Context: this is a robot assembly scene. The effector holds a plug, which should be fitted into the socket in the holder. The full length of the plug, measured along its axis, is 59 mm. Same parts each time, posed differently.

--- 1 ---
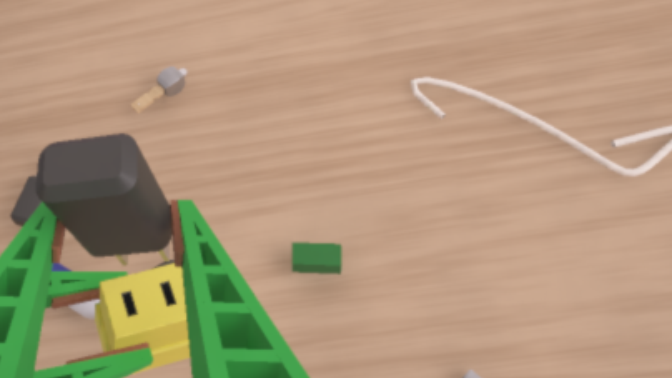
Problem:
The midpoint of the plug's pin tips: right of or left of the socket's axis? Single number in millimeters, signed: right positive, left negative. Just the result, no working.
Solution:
-2.3
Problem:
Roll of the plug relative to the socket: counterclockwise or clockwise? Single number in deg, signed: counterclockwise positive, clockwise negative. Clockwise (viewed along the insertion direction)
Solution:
-17
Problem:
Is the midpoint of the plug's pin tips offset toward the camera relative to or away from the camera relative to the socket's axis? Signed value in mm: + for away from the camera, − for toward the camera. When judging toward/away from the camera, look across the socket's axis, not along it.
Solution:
5.7
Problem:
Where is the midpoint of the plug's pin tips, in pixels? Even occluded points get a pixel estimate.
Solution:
x=146, y=253
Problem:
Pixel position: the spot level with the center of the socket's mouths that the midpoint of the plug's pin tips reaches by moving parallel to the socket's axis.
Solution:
x=143, y=280
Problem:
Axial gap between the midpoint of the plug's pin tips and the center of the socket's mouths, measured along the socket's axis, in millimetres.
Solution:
18.8 mm

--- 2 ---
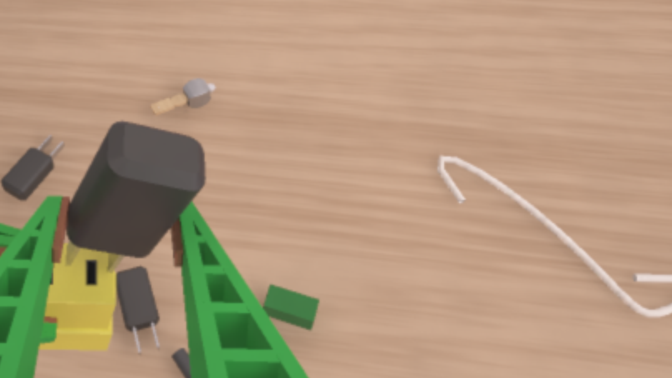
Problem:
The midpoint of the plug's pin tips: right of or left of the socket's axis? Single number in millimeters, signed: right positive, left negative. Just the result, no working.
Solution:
4.9
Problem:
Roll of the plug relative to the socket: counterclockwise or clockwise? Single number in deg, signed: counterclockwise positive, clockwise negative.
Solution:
-3
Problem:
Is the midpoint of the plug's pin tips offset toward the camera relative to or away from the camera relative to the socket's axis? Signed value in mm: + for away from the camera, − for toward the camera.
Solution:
3.7
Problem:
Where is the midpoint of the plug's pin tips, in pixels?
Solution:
x=89, y=259
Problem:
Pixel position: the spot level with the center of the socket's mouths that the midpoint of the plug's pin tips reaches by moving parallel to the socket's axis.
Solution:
x=88, y=263
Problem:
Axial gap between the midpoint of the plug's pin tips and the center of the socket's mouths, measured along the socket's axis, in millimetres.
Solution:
2.5 mm

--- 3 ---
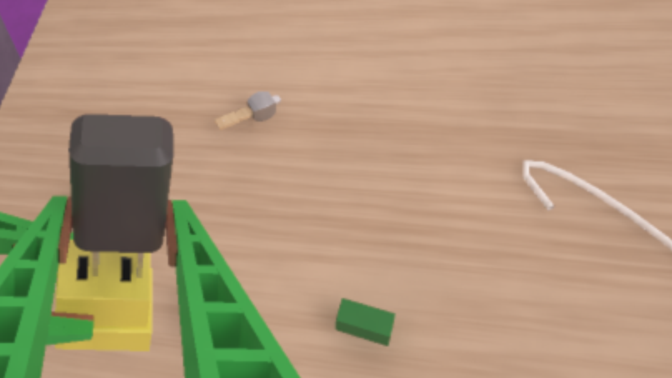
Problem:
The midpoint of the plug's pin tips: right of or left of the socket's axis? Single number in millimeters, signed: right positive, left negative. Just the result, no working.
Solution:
3.8
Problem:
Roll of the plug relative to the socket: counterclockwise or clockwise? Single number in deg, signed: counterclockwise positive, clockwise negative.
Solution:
0
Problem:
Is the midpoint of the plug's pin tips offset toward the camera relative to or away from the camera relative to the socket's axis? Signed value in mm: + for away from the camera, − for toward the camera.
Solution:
-0.1
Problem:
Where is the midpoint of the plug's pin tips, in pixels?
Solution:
x=117, y=268
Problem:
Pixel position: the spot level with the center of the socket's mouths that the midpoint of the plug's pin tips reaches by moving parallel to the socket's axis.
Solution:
x=117, y=268
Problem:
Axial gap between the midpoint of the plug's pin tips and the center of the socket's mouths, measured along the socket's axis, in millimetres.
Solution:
0.3 mm

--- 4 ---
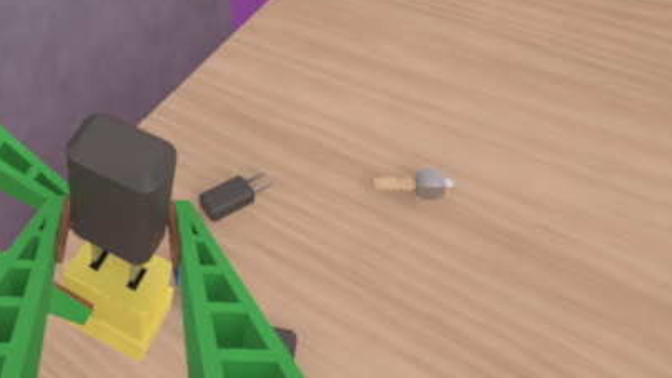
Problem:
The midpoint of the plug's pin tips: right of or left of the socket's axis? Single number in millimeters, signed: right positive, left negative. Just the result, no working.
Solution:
-0.2
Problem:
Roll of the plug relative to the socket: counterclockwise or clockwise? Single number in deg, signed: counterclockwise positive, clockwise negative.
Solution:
0
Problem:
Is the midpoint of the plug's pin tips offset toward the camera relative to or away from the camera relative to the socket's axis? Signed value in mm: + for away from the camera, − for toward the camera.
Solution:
0.3
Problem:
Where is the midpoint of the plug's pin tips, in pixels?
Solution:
x=117, y=262
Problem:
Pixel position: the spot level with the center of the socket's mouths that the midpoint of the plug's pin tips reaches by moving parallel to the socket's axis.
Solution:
x=117, y=267
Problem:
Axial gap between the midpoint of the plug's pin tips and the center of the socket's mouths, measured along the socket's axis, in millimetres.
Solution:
3.4 mm
